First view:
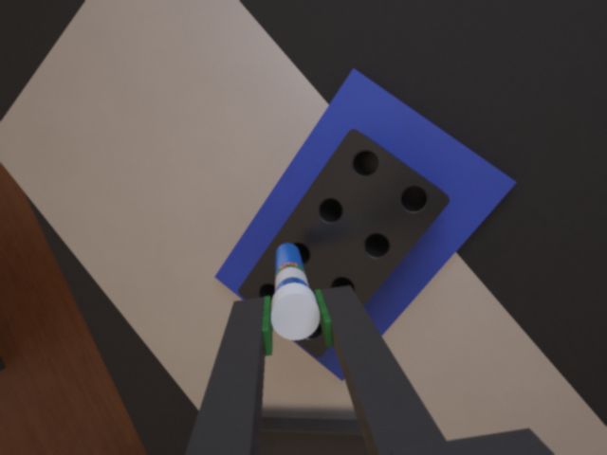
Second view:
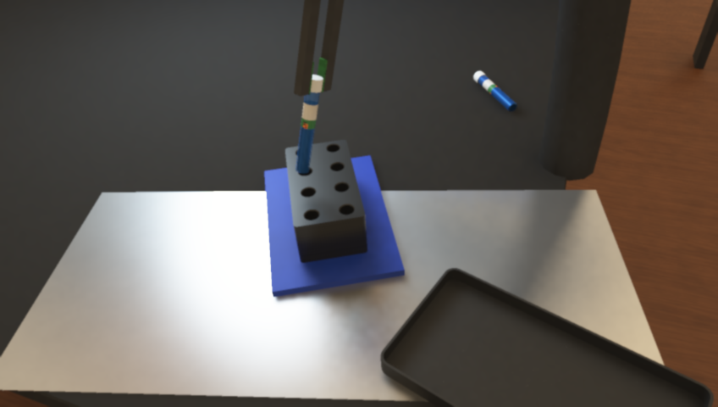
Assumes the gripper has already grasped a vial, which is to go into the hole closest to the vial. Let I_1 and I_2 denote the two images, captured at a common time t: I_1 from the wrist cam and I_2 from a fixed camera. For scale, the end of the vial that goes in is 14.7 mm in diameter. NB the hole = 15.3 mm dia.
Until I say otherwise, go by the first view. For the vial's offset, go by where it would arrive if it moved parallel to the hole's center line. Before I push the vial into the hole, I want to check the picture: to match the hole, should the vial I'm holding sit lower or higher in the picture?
lower

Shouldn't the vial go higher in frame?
No

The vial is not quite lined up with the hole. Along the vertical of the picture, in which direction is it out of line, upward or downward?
Upward

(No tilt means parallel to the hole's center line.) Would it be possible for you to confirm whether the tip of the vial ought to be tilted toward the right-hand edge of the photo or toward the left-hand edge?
It ought to be tilted toward the right-hand edge.

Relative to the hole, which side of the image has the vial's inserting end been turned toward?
Left

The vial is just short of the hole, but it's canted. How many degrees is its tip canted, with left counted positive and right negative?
+19°
